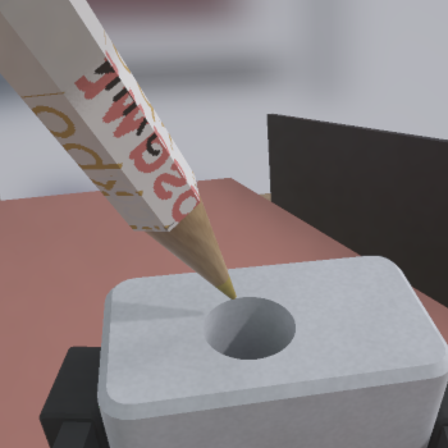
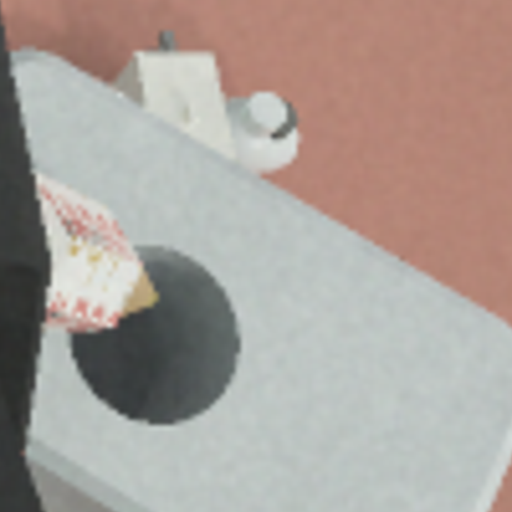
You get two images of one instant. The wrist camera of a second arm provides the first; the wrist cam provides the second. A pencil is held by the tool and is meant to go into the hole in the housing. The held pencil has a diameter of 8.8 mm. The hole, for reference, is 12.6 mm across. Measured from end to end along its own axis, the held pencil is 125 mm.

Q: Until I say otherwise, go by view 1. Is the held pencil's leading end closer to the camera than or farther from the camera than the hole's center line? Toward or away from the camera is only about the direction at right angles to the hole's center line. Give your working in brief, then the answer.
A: View 1: leading end at (233, 296), hole at (249, 326)
View 2: leading end at (151, 297), hole at (153, 333)
Let g be the gap along the axis, d the offset away from view 1's camera, and s the offset to the right in view 1
s ≈ -2.1 mm
In view 1 it looks 3.9 mm out along the axis: 0.74 g + 0.67 d + 0.01 s = 3.9
In view 2 it looks 0.9 mm out along the axis: 0.23 g + 0.83 d + 0.51 s = 0.9
Solving: g = 4.2 mm, d = 1.2 mm
So: farther

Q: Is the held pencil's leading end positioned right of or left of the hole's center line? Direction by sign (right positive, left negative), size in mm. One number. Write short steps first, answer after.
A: Leading end at (233, 296), hole at (249, 326)
Gap along the axis ≈ 4.3 mm
Pushed straight in, it lands at (234, 321)
Its miss has a component of 15.1 px left
Scale that way ≈ 7.36 px/mm
Offset = 15.1 / 7.36 = 2.1 mm
So: -2.1

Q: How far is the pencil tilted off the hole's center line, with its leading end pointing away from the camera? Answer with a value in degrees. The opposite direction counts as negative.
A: +17

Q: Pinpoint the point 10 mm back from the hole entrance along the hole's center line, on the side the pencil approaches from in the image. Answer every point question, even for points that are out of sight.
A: (248, 266)

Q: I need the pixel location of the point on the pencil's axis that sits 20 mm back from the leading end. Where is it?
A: (161, 197)

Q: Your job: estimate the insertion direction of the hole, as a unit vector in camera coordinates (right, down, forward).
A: [-0.03, 0.79, 0.61]

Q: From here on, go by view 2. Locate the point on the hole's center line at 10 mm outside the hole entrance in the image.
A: (184, 321)

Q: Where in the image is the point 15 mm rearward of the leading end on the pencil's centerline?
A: (94, 274)

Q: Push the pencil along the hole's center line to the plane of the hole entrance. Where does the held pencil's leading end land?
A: (138, 302)

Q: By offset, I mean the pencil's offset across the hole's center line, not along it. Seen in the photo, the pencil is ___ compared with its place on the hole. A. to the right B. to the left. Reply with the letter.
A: B

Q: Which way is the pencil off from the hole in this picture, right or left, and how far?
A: Left, 0.9 mm
